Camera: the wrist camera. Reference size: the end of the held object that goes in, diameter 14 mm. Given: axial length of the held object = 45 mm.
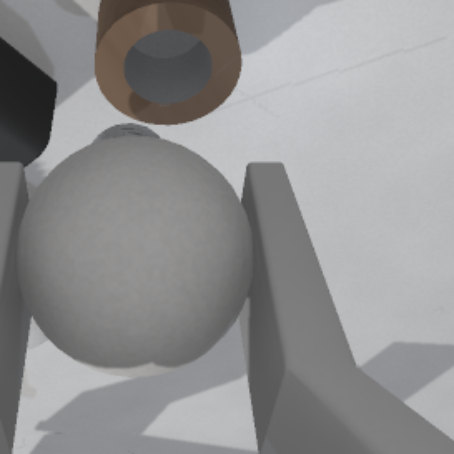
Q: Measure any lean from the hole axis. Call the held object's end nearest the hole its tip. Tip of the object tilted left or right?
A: Left

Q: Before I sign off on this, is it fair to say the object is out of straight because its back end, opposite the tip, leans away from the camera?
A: No

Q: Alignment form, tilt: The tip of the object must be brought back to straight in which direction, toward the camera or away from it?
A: The tip must be brought back 22° toward the camera.

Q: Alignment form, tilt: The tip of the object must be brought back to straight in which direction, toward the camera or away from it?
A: The tip must be brought back 22° toward the camera.

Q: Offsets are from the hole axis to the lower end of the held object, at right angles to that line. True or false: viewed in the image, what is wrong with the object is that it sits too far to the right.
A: False

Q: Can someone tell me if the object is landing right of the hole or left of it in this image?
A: It's landing left of it.

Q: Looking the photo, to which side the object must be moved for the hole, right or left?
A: Right

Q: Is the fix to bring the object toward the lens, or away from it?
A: Toward the lens, 11.7 mm.

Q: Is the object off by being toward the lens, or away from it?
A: Away from the lens, 11.7 mm.

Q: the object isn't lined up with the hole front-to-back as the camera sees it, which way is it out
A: back, away from the camera
